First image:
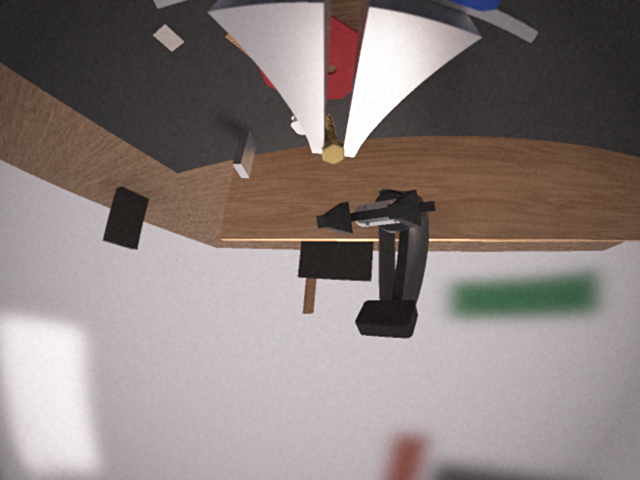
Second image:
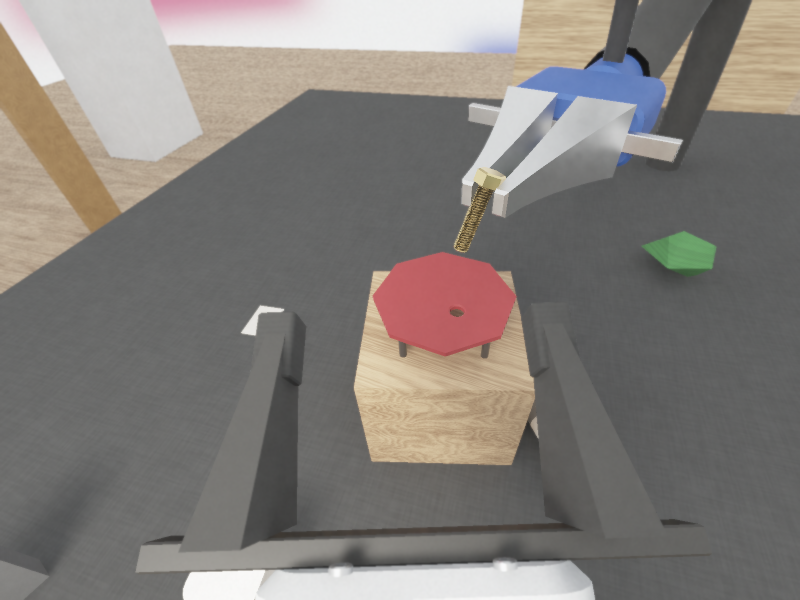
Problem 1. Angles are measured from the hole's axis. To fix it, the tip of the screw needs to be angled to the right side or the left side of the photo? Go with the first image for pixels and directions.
It needs to be angled to the right side.

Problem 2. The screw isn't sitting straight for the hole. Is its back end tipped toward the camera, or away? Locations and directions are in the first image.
Toward

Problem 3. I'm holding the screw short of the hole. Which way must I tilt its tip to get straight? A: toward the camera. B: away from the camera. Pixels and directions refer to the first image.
A

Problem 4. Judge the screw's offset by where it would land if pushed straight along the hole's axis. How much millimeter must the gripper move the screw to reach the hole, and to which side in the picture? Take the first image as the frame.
1.5 mm to the left

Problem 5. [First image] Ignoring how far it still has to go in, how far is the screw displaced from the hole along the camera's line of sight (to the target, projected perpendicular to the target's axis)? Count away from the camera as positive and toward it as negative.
+3.8 mm
